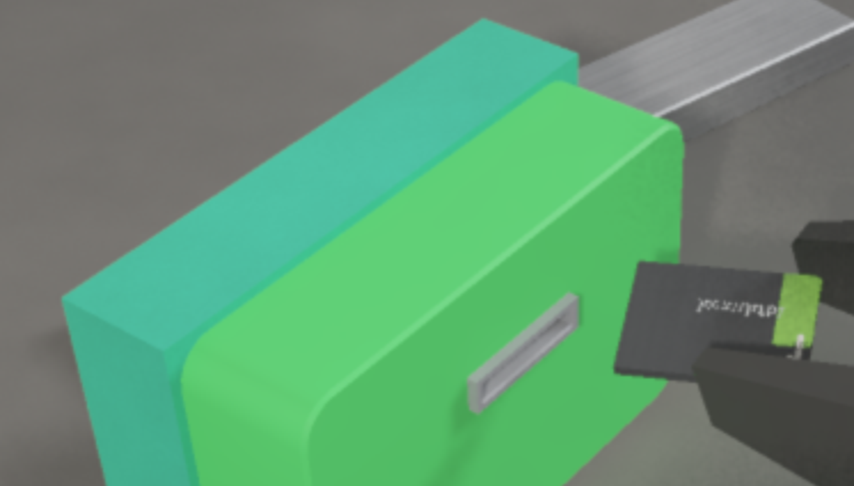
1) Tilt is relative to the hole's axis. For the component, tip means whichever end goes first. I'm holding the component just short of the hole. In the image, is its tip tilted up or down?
Down
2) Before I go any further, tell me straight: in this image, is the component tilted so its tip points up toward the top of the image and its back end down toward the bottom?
No
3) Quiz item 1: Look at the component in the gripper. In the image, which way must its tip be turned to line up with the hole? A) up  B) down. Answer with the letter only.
A
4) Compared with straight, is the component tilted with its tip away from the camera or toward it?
It's tilted with its tip toward the camera.
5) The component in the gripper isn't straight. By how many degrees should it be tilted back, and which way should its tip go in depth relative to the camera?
16.0°, tip away from the camera
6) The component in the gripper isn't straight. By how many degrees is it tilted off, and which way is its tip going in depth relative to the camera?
16.0°, tip toward the camera
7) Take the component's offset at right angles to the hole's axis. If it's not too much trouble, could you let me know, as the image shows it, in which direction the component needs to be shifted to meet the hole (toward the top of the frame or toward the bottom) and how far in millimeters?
Toward the bottom of the frame, 12.8 mm
